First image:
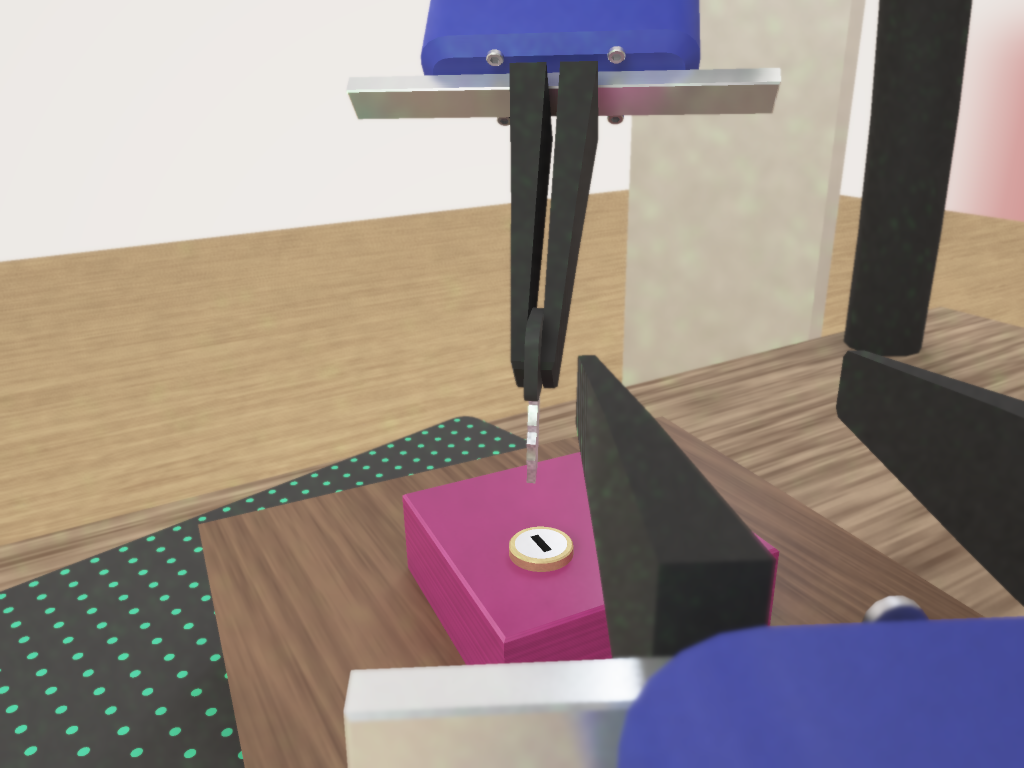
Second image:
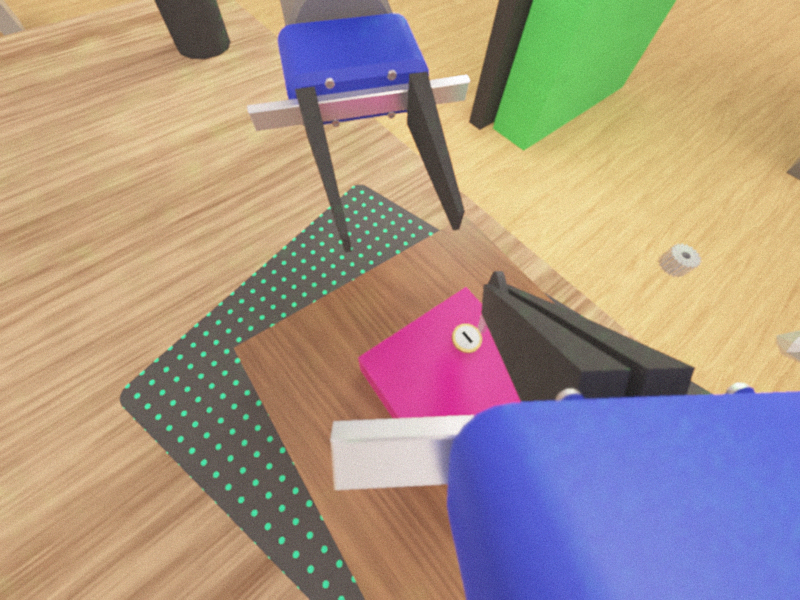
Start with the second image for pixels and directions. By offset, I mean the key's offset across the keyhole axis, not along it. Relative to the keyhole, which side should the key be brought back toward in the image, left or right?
Left
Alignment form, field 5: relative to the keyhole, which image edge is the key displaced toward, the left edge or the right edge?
Right edge
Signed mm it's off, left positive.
-2.7 mm
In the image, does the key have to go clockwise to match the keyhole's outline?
No.
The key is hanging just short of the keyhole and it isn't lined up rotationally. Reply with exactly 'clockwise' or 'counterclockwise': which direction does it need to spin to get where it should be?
counterclockwise
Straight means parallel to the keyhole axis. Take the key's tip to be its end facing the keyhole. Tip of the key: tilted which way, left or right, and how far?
2° to the right
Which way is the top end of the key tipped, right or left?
It's tipped left.
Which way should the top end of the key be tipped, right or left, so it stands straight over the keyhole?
It should be tipped right.
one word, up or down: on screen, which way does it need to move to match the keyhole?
up
